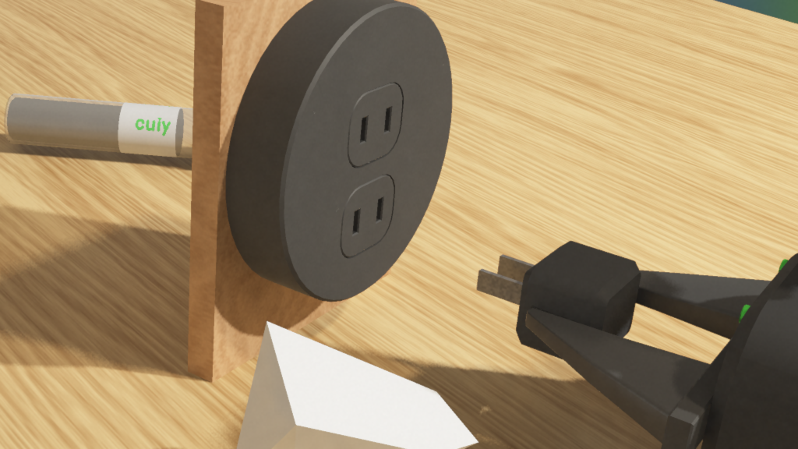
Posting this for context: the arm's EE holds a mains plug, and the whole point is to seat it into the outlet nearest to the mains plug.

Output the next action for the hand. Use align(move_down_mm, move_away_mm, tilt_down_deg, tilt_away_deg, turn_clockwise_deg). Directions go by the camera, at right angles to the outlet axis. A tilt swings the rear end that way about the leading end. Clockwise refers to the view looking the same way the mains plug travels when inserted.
align(-4.0, -4.1, 0, 0, 0)
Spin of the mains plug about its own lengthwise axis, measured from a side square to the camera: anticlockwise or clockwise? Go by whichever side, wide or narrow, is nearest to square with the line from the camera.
Anticlockwise
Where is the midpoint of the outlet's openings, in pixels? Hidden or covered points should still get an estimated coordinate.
[368, 216]
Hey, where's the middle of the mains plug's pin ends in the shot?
[488, 271]
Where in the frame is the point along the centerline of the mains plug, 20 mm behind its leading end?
[551, 293]
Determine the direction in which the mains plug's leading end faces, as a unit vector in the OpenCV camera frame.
[-0.84, -0.28, 0.46]
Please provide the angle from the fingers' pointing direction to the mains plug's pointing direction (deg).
0
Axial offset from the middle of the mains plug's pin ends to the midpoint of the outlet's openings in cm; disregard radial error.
4.1 cm
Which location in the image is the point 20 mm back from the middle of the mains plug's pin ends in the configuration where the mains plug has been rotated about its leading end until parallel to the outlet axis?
[551, 293]
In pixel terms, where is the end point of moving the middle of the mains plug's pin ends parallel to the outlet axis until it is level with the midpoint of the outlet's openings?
[370, 230]
